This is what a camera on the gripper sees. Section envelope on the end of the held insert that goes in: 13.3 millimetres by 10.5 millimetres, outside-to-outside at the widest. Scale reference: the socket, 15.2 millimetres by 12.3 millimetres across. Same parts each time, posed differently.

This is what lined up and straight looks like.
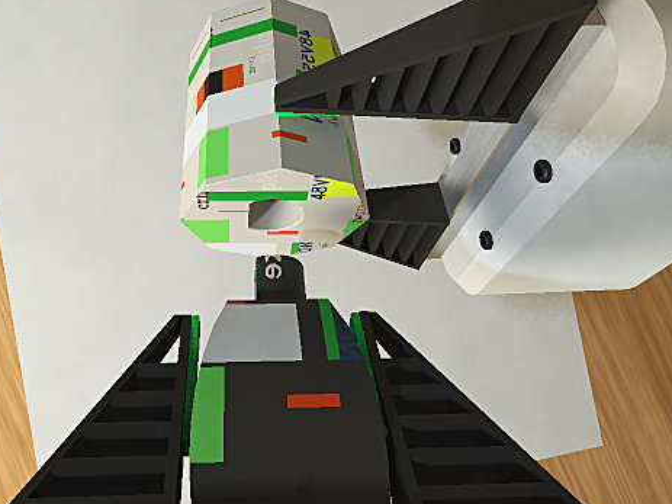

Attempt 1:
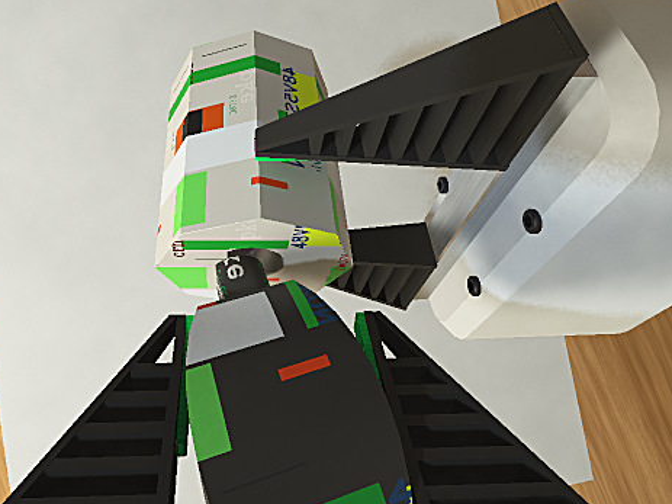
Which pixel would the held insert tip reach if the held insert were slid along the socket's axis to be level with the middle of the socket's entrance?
(232, 264)

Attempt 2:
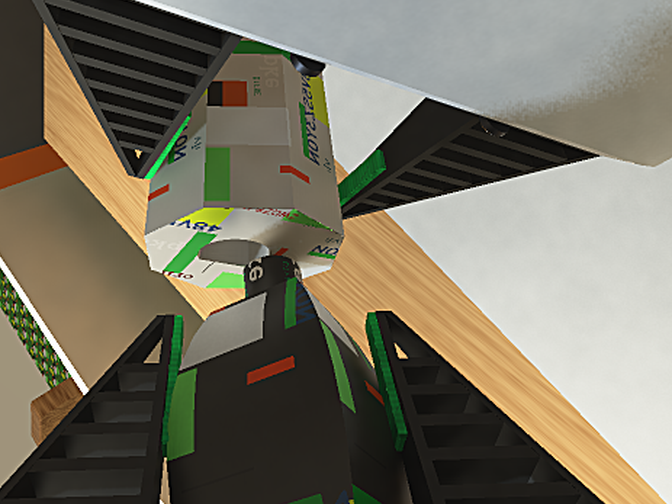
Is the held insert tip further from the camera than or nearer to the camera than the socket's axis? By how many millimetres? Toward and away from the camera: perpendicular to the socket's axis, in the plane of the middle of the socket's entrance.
Further, 4 mm
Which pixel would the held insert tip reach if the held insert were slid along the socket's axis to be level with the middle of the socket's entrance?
(269, 261)

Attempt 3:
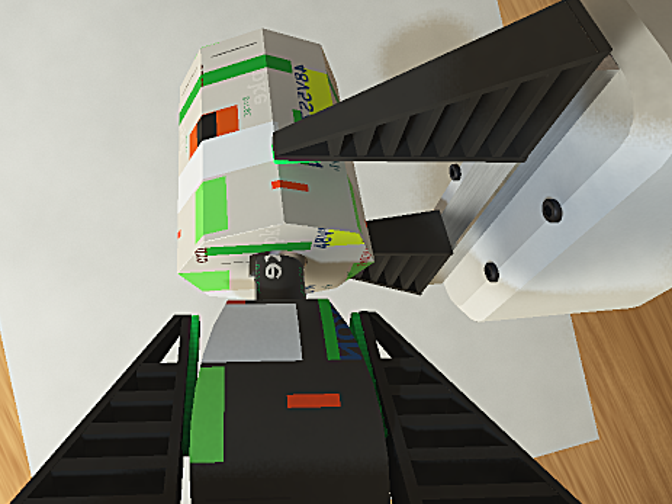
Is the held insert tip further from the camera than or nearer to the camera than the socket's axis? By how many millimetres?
Nearer, 2 mm
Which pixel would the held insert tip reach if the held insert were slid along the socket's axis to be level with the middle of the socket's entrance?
(272, 261)

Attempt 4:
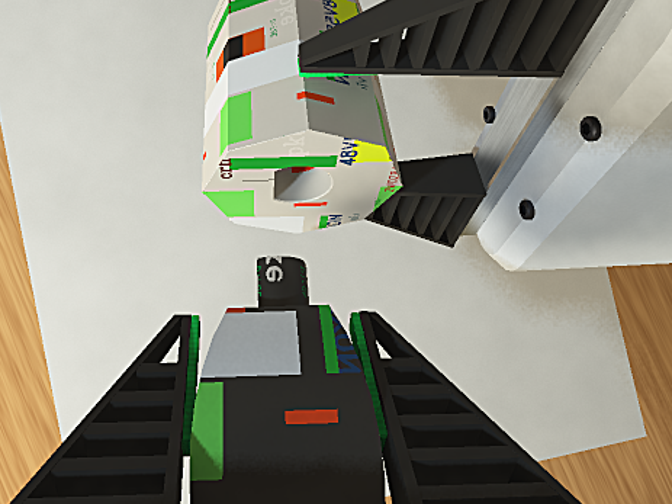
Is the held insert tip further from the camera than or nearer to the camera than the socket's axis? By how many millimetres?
Further, 8 mm
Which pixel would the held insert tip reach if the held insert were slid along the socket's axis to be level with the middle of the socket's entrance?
(272, 205)

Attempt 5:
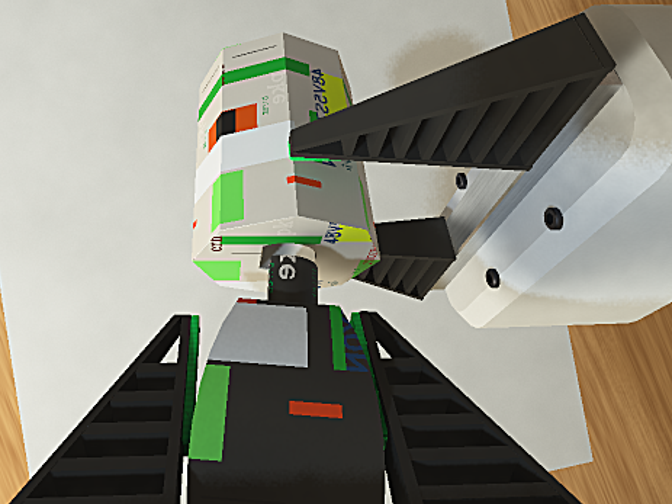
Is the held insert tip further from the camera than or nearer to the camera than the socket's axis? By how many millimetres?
Nearer, 7 mm
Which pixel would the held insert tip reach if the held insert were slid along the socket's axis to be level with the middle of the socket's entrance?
(285, 244)

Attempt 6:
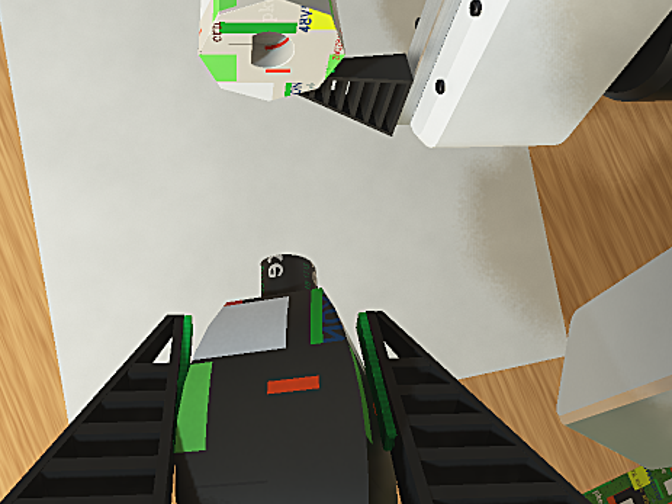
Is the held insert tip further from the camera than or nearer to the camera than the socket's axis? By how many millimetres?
Nearer, 2 mm
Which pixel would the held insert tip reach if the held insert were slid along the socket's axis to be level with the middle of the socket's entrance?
(271, 46)

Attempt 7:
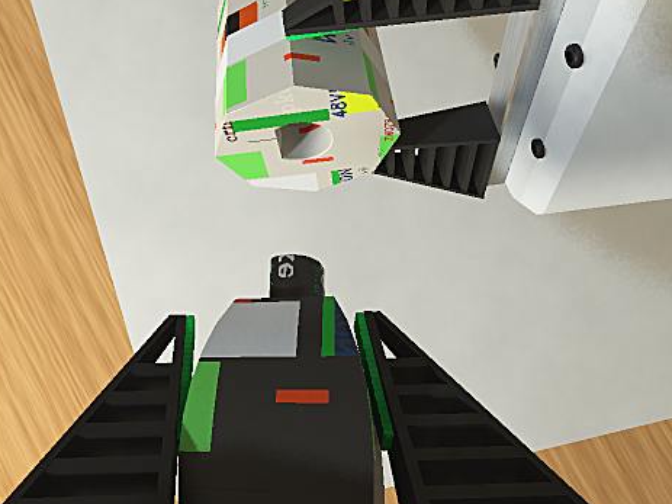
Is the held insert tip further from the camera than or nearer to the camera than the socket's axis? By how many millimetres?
Further, 9 mm
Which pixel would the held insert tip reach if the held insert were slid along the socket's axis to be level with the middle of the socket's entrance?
(285, 163)
